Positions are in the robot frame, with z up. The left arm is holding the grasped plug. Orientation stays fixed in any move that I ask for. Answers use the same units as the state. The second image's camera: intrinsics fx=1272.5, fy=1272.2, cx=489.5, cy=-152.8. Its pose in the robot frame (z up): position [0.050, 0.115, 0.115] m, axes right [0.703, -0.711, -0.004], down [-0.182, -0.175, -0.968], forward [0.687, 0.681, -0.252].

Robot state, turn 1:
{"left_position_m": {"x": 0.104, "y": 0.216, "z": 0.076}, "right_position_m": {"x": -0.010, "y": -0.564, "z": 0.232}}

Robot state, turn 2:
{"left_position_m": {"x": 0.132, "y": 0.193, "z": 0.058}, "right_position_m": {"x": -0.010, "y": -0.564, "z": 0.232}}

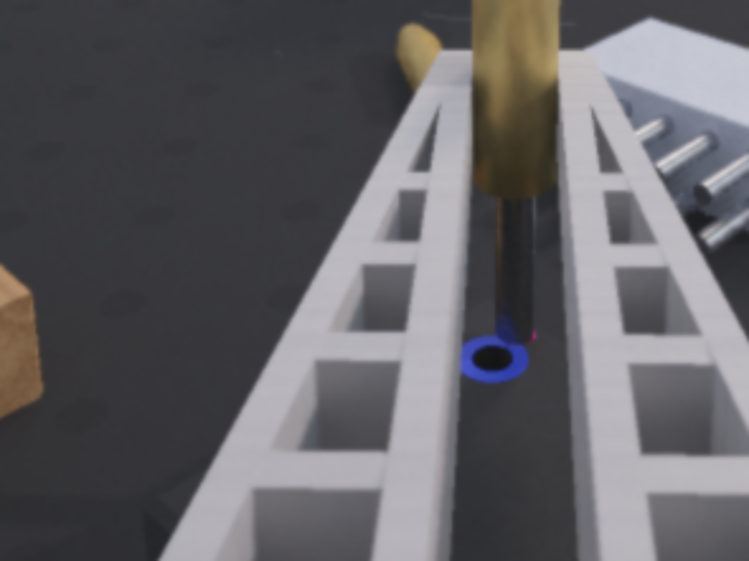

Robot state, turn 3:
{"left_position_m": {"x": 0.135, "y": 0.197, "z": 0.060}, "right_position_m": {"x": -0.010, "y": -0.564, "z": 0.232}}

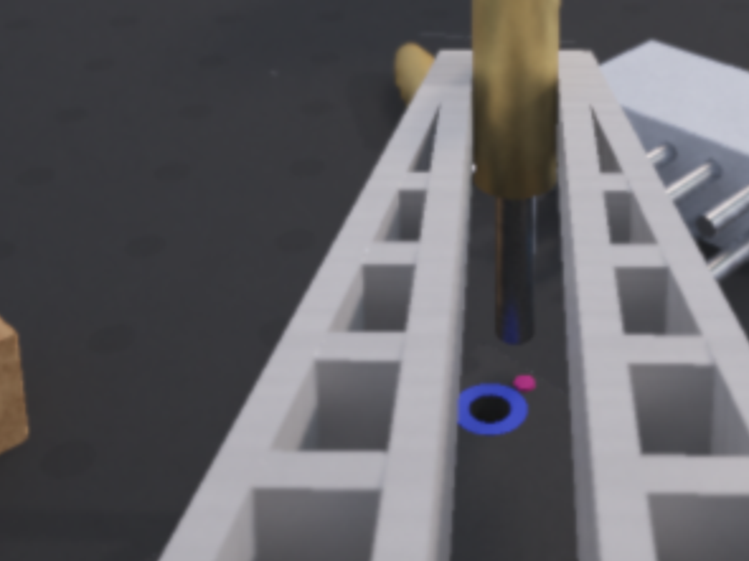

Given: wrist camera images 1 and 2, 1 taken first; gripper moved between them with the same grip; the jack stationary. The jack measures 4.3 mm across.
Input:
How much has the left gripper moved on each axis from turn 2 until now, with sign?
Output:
{"x": 0.003, "y": 0.004, "z": 0.002}

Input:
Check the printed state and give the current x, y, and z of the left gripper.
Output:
{"x": 0.135, "y": 0.197, "z": 0.060}
